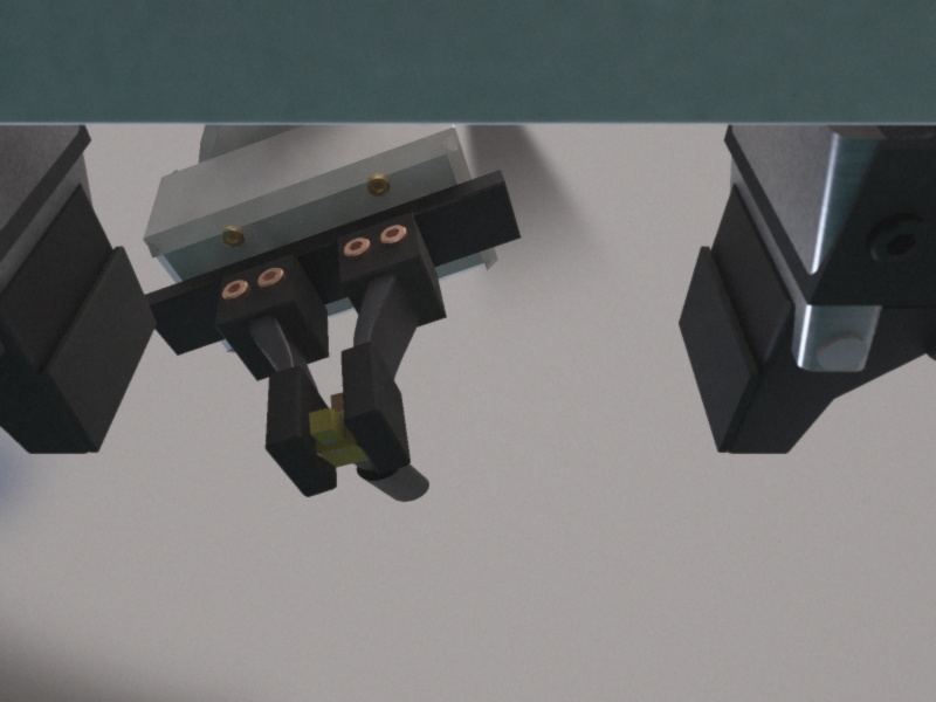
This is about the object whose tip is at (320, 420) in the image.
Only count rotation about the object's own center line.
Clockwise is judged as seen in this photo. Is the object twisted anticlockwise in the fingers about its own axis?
no
